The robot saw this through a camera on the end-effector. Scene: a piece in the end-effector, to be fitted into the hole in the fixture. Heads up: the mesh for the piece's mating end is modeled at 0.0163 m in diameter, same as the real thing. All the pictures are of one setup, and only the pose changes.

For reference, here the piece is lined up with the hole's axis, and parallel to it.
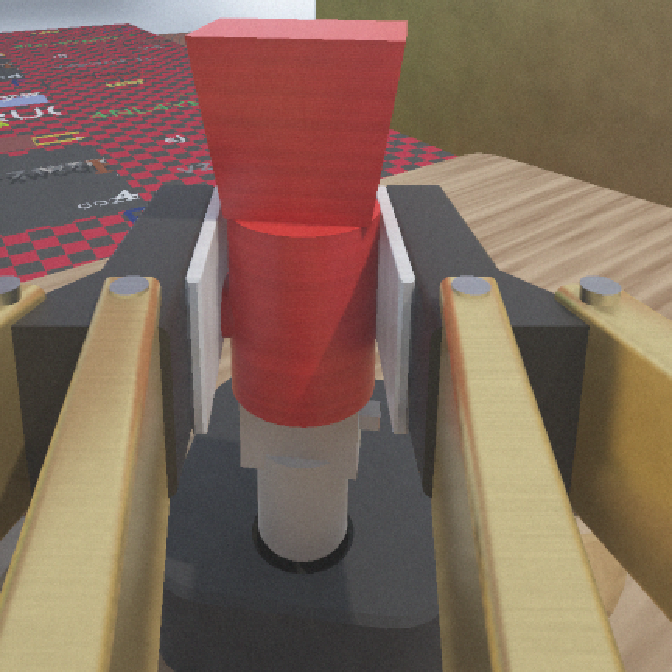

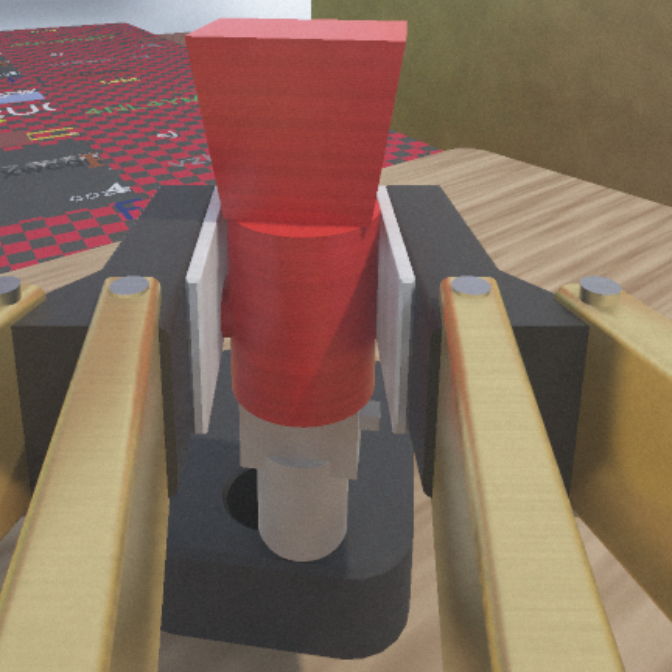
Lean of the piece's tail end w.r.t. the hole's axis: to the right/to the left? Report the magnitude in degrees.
0°
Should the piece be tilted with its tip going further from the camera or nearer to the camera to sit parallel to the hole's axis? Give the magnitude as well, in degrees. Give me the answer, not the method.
0°

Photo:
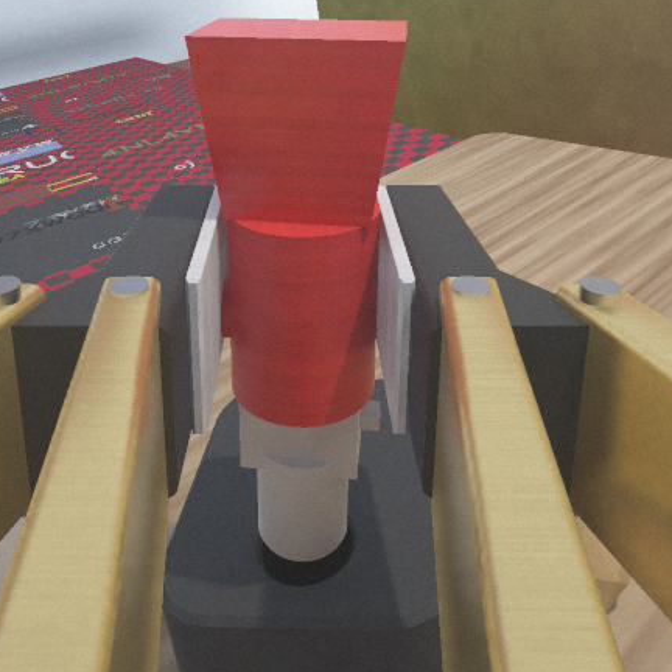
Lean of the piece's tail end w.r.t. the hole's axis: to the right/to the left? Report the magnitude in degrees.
Right, 9°
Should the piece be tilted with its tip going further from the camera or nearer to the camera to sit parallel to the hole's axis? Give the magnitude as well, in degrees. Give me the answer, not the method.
Nearer, 2°

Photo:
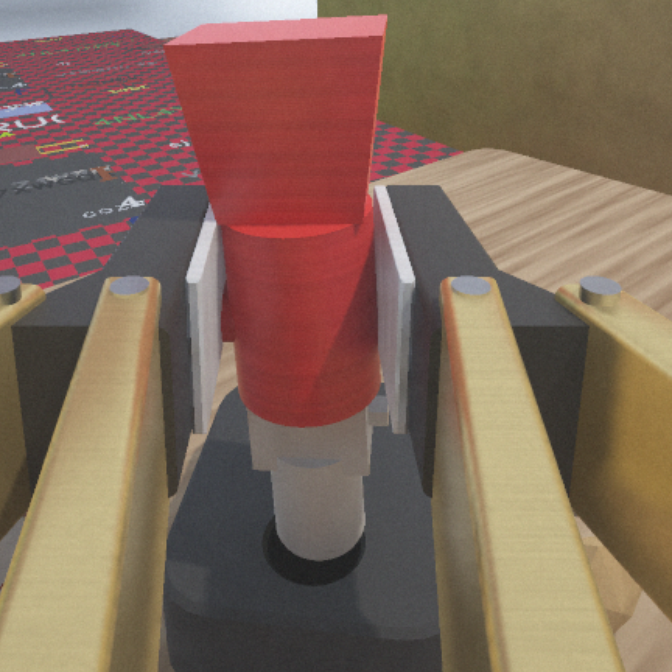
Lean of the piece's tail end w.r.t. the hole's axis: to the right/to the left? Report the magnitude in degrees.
Left, 2°
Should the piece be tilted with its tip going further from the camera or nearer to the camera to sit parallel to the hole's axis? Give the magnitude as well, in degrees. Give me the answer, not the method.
0°
